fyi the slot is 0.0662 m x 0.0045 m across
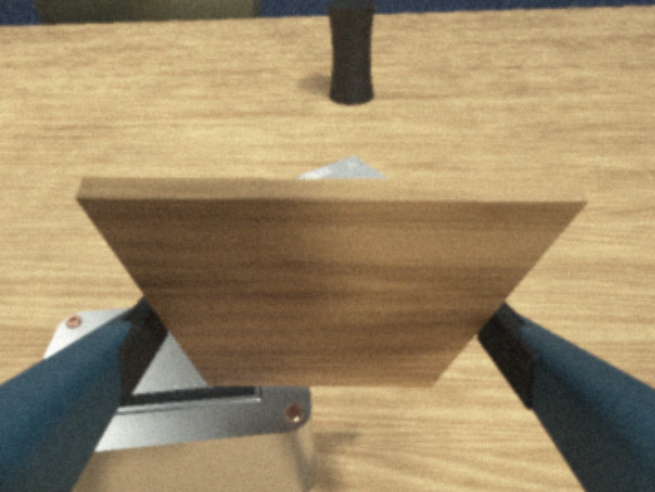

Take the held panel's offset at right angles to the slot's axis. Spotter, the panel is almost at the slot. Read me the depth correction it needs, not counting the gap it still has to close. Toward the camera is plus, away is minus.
-20 mm

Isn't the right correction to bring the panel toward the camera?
No

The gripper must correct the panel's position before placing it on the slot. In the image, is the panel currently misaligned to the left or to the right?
To the right

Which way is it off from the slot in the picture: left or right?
Right

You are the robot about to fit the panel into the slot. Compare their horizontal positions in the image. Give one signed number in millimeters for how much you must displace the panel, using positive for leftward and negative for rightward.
+50 mm

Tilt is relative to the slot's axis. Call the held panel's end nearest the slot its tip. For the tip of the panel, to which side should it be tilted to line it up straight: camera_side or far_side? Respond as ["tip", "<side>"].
["tip", "camera_side"]

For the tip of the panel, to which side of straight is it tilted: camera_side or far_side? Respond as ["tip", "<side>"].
["tip", "far_side"]

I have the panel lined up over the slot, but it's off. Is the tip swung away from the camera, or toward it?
Away from the camera.

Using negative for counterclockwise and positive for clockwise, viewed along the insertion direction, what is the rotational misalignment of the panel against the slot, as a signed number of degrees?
+5°

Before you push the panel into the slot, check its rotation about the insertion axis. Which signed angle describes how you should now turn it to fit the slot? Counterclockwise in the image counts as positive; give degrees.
+5°

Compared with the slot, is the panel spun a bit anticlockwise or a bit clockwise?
clockwise

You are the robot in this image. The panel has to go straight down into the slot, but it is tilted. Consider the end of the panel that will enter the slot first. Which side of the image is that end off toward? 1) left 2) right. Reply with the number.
2

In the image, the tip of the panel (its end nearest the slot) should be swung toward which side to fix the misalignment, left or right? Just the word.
left

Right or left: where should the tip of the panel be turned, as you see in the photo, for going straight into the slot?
left
